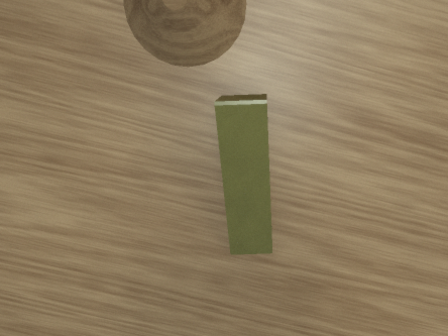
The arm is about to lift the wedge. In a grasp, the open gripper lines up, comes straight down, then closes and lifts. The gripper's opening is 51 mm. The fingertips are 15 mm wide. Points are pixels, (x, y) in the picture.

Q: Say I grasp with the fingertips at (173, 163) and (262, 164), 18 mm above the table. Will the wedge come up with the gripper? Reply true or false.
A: false
